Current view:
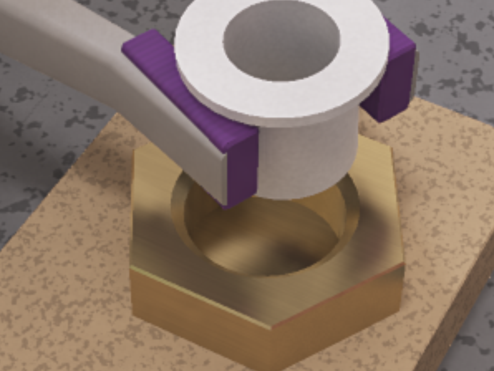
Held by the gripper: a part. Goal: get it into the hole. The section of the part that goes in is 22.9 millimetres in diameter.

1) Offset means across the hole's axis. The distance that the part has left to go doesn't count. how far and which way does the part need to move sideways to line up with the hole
2.5 mm left

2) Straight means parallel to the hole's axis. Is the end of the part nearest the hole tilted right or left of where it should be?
right

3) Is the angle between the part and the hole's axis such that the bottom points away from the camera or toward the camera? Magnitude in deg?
1 deg away

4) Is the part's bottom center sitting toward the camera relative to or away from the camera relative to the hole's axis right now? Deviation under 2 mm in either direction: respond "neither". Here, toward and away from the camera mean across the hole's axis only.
away

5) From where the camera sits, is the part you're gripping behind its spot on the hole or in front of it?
Behind
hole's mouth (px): (265,203)
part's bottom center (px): (283,143)
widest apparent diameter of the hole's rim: 163 px
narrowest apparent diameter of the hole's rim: 123 px
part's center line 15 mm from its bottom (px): (282,75)
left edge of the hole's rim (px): (183,200)
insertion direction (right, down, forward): [-0.03, 0.66, 0.75]
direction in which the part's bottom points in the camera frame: [0.01, 0.65, 0.76]
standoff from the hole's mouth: 0.0082 m
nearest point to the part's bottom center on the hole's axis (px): (266,168)
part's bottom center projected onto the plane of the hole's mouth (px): (282,178)
